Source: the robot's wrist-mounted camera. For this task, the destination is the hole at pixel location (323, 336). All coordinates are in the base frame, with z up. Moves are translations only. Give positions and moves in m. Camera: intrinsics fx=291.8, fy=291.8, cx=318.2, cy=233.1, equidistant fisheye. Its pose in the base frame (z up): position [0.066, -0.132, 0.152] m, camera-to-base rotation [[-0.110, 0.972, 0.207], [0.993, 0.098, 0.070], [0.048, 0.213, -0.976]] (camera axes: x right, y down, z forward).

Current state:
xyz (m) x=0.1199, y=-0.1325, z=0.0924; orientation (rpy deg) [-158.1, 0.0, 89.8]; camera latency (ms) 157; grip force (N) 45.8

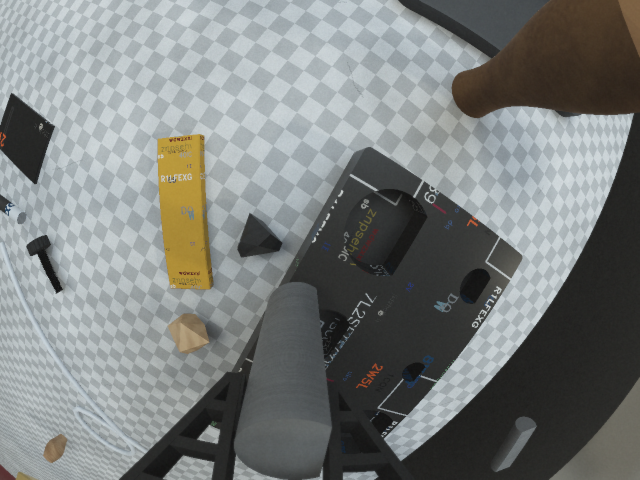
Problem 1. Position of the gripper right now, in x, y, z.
x=0.1199, y=-0.1325, z=0.0924
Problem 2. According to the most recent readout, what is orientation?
[-158.1, 0.0, 89.8]
